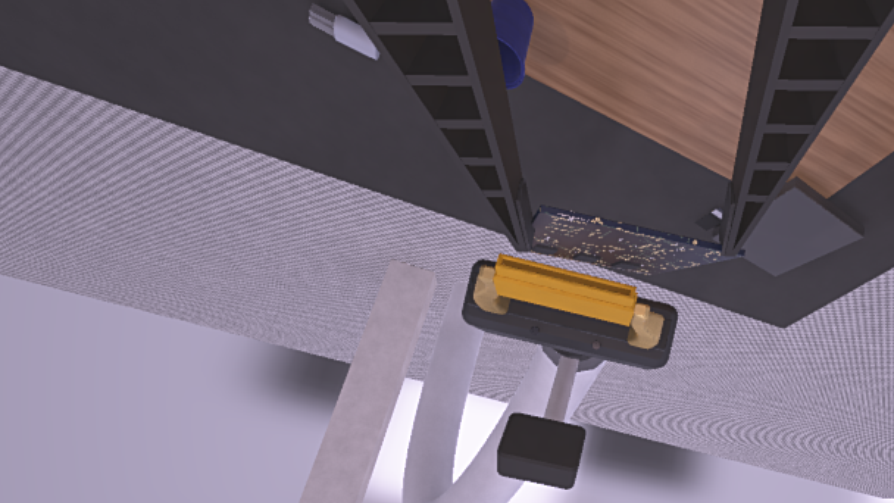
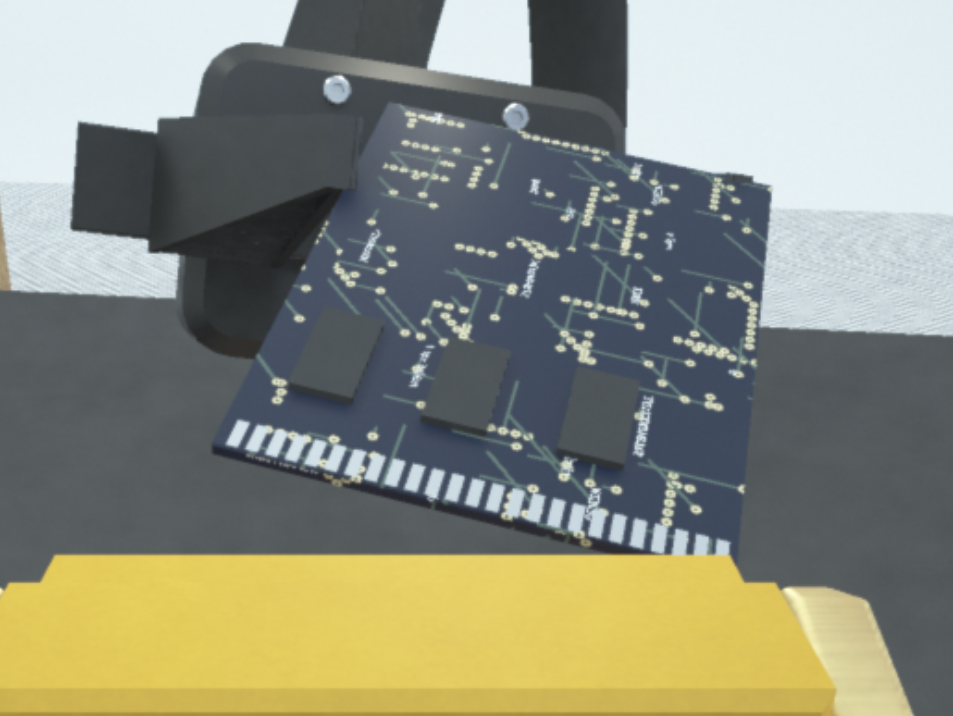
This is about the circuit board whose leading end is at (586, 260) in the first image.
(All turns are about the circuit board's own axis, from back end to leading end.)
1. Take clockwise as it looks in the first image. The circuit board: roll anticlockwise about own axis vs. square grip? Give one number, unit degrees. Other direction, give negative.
-7

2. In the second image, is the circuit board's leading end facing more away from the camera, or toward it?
Toward

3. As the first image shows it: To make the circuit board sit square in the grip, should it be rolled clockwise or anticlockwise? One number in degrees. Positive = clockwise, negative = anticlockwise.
-7

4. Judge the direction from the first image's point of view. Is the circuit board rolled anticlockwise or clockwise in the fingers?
Clockwise
